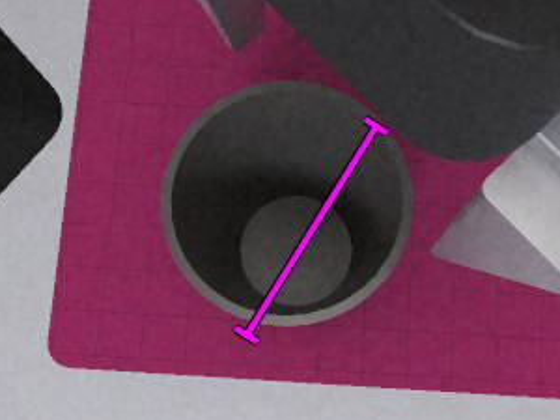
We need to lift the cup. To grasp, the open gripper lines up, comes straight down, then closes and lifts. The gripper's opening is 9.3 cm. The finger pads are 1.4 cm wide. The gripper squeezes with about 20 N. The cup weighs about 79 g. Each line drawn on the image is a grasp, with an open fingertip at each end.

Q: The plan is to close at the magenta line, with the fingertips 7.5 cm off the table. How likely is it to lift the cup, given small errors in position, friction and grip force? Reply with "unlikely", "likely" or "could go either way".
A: likely
